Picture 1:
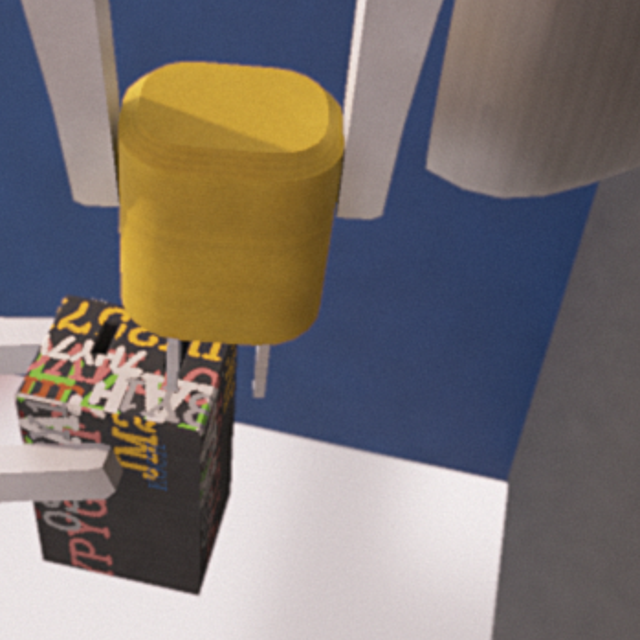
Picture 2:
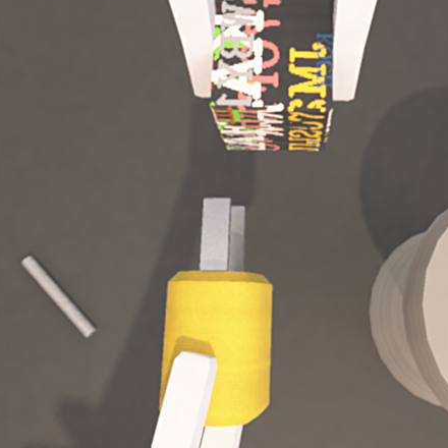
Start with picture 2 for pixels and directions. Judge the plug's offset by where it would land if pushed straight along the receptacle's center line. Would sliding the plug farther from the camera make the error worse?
Yes

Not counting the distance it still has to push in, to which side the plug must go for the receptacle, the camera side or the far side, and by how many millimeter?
To the camera side, 17.5 mm.

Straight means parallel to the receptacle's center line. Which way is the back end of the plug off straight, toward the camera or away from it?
Away from the camera, by 2°.

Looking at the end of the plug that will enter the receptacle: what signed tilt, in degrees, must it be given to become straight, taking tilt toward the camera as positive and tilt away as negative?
-2°

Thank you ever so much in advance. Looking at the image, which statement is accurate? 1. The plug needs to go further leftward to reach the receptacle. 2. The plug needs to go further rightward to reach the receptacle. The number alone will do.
2

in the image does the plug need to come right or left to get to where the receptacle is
right

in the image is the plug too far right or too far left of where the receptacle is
too far left
